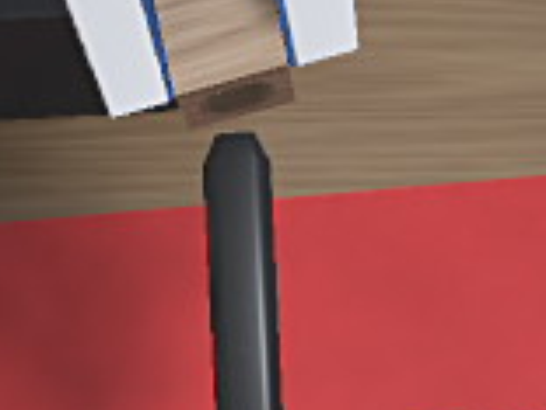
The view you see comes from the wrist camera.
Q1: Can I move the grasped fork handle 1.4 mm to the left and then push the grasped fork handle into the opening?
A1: Not yet. That move goes the wrong way. Tilt the grasped fork handle's rear end 9 deg to the right and 4 deg toward the viewer, pivoting on its leading end. Move the grasped fork handle 1.4 mm to the right. Then push it straight in.
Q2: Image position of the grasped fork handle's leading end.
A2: [234, 136]
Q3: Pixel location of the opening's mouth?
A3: [236, 98]
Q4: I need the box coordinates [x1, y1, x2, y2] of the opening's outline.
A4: [198, 81, 275, 114]
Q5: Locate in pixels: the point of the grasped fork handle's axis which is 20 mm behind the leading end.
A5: [242, 281]
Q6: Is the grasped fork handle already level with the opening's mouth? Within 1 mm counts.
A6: No
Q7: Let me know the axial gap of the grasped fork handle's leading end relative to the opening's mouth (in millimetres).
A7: 5.3
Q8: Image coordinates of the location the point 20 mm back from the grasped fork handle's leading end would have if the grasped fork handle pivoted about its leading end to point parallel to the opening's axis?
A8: [264, 275]
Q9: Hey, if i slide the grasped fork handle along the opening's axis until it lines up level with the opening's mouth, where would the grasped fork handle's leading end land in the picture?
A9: [227, 99]
